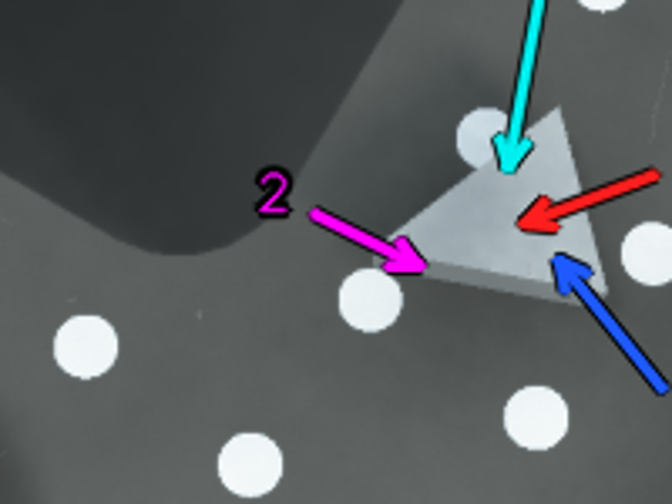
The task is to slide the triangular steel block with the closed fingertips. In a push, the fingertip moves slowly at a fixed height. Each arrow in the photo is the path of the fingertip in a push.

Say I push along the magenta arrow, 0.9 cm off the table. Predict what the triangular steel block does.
It slides, and turns counterclockwise by about 25° (seen from above).
